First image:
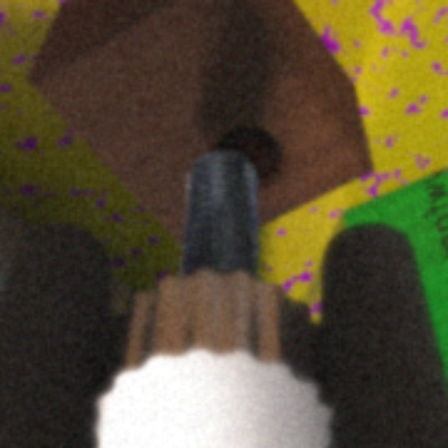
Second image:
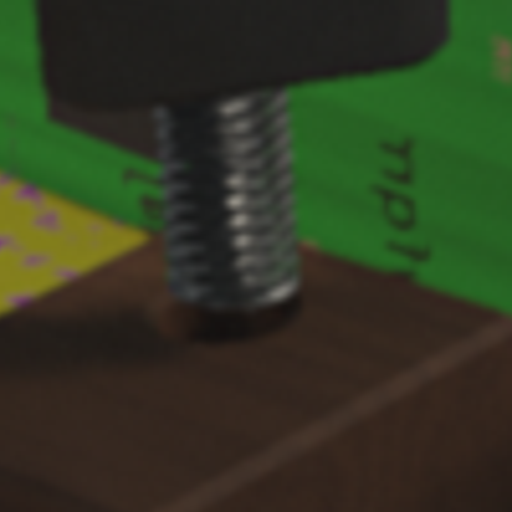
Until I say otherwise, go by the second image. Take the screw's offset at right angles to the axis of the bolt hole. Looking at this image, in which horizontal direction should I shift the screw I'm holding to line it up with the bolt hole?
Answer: To the left.
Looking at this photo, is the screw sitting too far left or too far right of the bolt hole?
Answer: It's sitting too far right.
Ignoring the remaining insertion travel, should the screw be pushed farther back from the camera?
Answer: Yes.
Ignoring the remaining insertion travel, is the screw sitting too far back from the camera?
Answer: No.
